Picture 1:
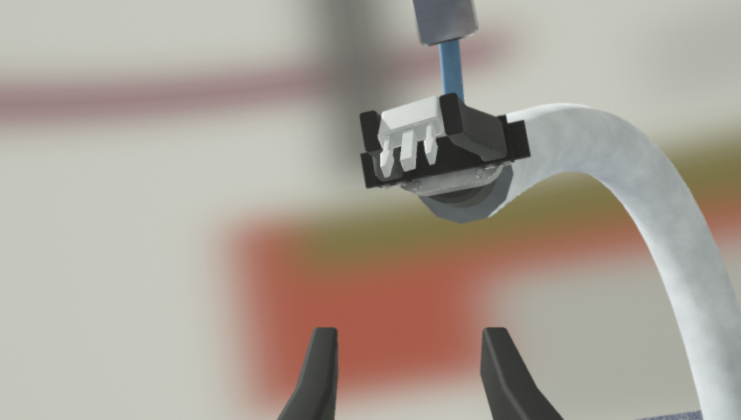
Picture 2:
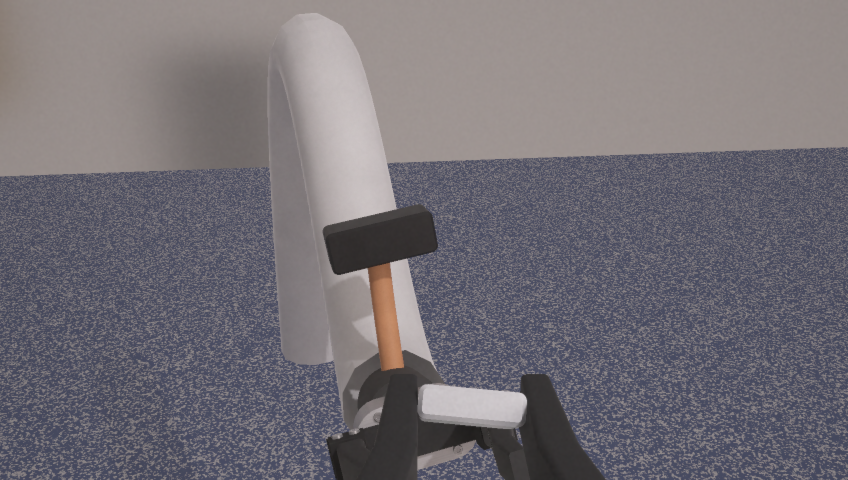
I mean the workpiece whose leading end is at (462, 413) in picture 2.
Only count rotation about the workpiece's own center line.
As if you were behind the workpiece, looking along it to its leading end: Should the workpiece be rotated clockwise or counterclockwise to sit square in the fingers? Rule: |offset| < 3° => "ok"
counterclockwise

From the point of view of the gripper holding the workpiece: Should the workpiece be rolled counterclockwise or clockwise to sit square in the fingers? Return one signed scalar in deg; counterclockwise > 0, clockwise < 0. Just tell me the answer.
5

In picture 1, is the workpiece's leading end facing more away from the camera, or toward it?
toward
